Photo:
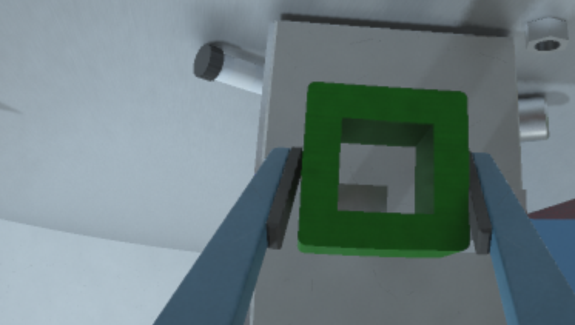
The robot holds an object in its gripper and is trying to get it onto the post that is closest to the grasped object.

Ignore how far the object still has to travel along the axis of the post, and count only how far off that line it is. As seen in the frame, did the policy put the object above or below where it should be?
Above
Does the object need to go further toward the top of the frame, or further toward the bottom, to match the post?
Further toward the bottom
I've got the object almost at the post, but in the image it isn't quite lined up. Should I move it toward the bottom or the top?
bottom
